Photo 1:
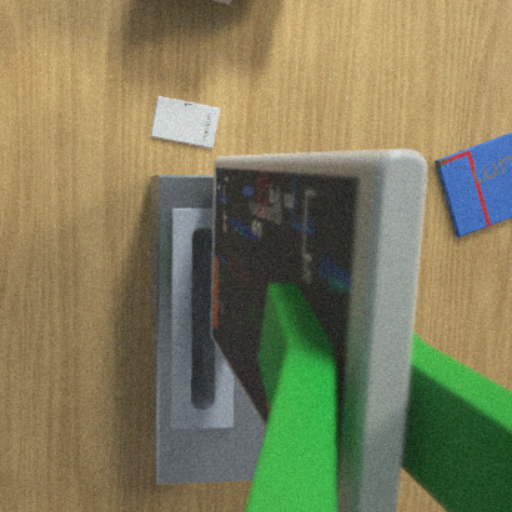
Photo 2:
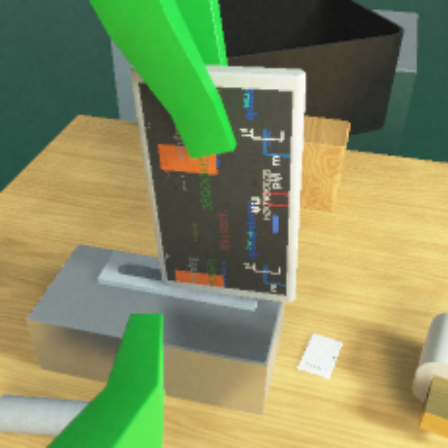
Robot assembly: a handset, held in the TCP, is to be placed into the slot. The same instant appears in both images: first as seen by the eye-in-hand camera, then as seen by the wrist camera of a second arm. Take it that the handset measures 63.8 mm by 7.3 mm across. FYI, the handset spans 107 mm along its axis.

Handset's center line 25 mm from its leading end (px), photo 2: (225, 249)

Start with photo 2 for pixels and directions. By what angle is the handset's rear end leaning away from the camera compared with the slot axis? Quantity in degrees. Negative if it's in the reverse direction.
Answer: -0.2

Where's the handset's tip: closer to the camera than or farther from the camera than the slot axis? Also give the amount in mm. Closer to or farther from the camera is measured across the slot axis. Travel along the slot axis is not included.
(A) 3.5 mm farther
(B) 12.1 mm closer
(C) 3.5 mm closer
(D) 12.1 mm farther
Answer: B

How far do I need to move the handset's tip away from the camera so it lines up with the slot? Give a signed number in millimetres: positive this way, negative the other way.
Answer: 12.1
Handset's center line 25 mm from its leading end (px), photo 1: (240, 265)
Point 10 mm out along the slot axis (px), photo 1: (208, 328)
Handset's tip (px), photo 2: (227, 290)
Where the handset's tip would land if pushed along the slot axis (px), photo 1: (220, 250)
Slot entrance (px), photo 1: (203, 321)
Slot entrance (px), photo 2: (180, 277)

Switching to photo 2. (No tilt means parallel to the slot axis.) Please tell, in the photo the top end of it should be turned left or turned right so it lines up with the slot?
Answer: right
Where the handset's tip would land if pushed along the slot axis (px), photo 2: (227, 293)
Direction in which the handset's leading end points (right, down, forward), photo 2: [0.06, 0.75, 0.66]
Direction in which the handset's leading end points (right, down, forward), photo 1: [-0.08, -0.17, 0.98]
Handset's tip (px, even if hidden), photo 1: (221, 251)

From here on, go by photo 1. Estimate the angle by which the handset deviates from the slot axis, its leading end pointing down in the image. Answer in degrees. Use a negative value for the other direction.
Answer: -3.1

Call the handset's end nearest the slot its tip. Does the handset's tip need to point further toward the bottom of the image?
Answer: Yes
